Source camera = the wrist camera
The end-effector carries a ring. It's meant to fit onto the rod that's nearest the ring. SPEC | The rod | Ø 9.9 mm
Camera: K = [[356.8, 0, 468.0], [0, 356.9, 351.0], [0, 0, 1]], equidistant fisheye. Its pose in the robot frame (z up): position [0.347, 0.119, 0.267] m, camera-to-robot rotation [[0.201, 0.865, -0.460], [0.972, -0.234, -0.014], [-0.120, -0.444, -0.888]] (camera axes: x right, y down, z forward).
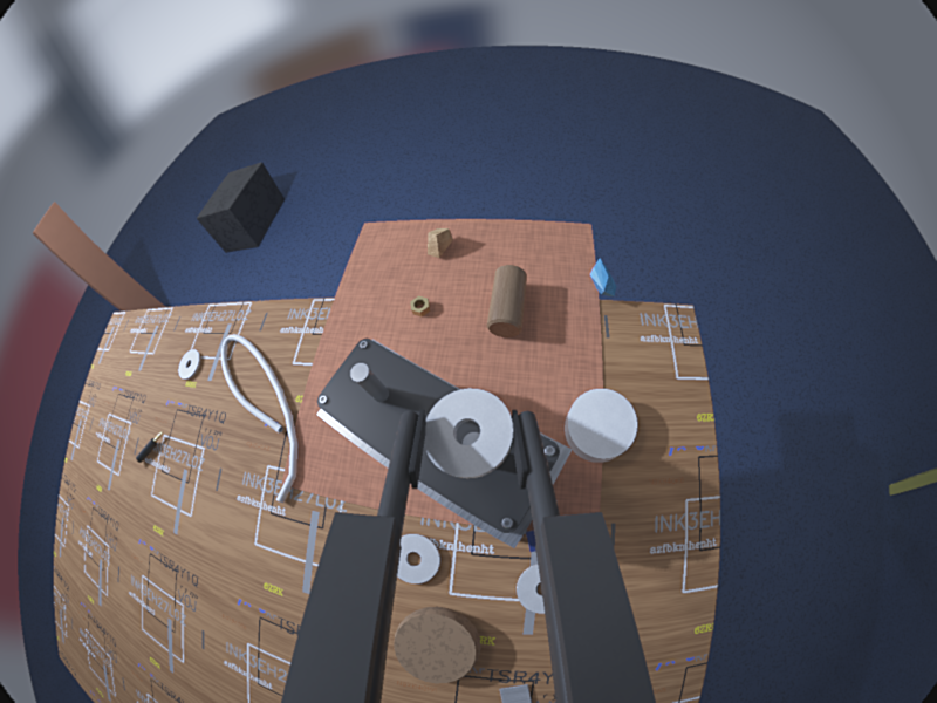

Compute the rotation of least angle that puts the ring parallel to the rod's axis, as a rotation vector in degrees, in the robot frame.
[-7, 2, 0]
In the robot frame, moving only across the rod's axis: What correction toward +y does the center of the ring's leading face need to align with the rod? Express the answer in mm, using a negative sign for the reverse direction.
1
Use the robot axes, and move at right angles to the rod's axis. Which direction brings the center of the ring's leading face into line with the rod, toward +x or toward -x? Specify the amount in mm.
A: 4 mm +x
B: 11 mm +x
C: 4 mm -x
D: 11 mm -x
A
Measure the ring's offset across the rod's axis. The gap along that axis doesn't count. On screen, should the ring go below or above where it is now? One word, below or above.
below
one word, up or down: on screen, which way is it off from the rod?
up
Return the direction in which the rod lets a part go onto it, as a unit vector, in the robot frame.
[0.00, 0.00, -1.00]
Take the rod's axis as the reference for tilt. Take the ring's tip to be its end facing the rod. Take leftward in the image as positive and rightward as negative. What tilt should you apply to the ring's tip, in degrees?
7.2°
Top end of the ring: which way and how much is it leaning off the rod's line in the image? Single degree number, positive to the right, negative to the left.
-7.2°
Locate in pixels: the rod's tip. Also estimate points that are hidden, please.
(474, 443)
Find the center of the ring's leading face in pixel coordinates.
(469, 433)
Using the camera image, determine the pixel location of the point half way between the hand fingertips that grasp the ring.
(468, 419)
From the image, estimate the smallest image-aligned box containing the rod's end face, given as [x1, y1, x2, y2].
[462, 432, 485, 454]
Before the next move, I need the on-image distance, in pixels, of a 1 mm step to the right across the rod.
2.3
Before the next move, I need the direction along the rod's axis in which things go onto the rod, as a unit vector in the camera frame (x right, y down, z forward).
[0.12, 0.44, 0.89]
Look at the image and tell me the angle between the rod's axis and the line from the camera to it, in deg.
13.2
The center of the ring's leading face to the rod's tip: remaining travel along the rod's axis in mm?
Unclear from nearly end-on: about 0 to 12 mm. A side view would settle it.
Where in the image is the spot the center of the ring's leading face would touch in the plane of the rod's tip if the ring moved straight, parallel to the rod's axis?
(470, 435)
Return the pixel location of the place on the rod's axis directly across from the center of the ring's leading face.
(473, 441)
